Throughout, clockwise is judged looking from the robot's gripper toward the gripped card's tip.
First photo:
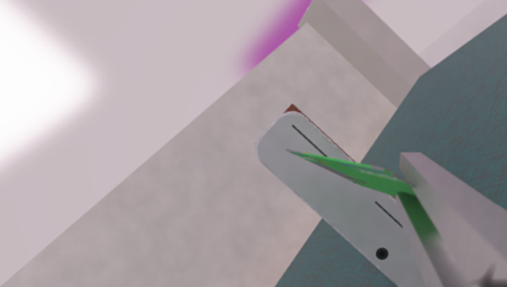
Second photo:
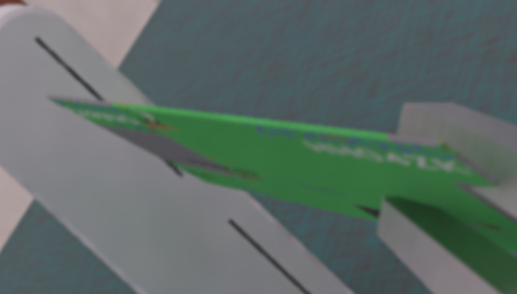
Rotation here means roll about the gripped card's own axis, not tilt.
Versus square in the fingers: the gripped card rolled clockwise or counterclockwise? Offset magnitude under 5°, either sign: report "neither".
Clockwise
